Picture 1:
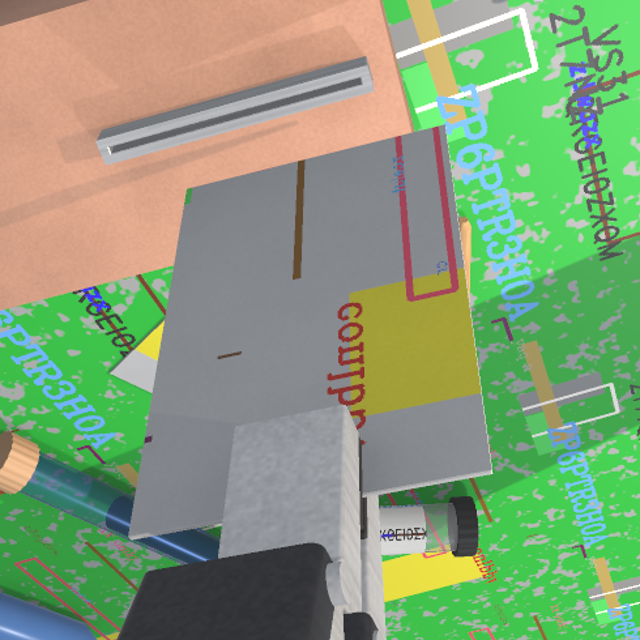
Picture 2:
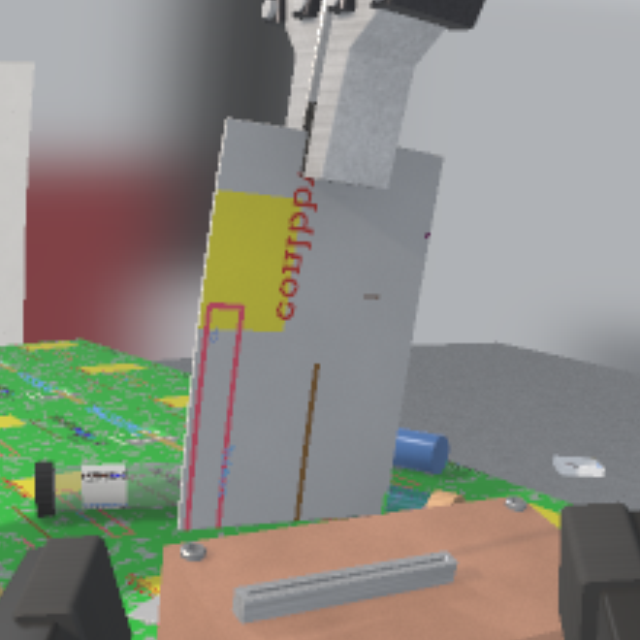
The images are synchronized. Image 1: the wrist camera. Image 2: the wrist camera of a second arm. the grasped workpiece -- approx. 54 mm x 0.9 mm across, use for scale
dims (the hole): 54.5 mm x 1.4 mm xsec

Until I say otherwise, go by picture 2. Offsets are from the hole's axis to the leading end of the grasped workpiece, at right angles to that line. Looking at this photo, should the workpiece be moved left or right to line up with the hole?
It should be moved right.
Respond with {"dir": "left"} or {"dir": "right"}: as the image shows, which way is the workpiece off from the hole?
{"dir": "left"}
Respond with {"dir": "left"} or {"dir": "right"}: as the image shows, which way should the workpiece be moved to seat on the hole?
{"dir": "right"}
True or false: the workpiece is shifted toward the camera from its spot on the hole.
True
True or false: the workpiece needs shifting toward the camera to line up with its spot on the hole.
False
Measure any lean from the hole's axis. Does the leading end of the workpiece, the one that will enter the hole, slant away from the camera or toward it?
toward
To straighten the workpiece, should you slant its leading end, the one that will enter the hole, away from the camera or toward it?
away
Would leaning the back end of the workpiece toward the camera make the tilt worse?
No
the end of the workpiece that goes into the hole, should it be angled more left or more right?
left
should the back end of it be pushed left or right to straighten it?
right
